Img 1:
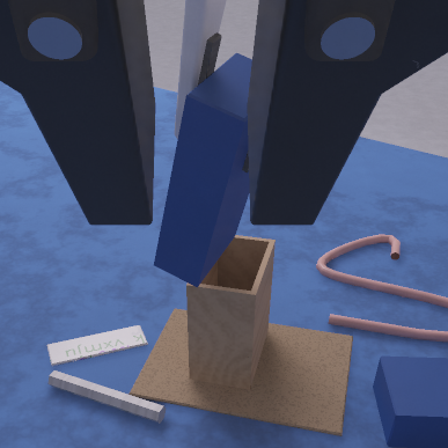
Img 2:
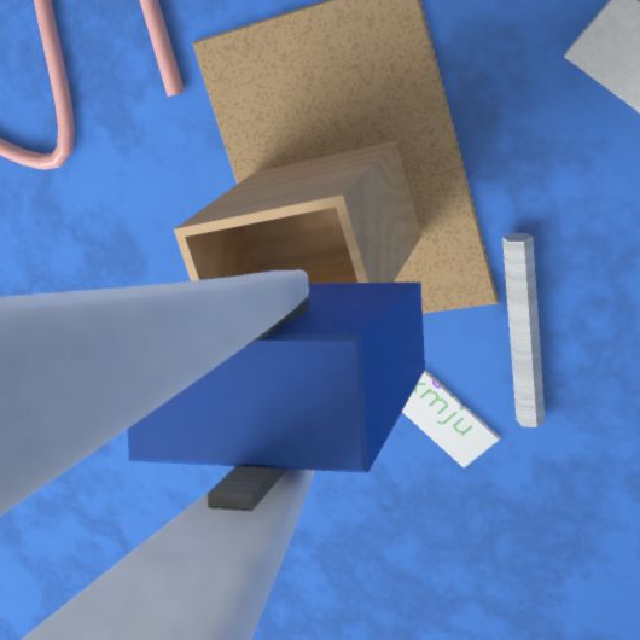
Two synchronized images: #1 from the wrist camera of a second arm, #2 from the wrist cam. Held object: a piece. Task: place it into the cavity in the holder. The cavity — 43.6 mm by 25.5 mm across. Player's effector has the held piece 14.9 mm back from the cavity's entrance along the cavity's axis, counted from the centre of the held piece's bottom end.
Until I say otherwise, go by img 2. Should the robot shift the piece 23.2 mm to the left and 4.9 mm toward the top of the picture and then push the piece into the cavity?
No. Tilt the piece's rear end 3° to the left and 17° toward the bottom of the picture, pivoting on its tip. Roll it 9° anticlockwise, as seen from its rear end. Then make that move, and guide it straight in.
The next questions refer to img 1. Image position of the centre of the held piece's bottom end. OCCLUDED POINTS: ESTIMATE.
(195, 251)
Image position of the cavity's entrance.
(233, 261)
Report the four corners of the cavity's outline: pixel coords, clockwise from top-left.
(218, 235), (269, 241), (251, 290), (193, 282)
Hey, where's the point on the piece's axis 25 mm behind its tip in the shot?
(208, 204)
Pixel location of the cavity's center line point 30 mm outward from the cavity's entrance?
(235, 200)
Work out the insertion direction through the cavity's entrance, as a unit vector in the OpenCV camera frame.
[0.01, 0.77, 0.64]
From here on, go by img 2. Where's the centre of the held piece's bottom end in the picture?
(341, 325)
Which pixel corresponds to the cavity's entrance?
(271, 268)
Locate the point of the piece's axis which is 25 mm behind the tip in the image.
(315, 344)
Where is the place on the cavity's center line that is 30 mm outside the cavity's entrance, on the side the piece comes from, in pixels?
(223, 317)
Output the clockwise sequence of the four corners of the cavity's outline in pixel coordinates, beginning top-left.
(184, 236), (335, 206), (364, 302), (213, 324)
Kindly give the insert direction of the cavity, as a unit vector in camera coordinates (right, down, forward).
[0.36, -0.30, 0.88]
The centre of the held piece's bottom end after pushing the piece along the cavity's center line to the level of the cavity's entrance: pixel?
(358, 299)
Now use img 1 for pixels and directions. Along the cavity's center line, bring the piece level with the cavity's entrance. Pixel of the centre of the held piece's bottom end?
(196, 281)
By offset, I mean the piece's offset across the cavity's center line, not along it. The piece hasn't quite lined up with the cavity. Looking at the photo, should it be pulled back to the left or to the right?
It should be pulled back to the right.
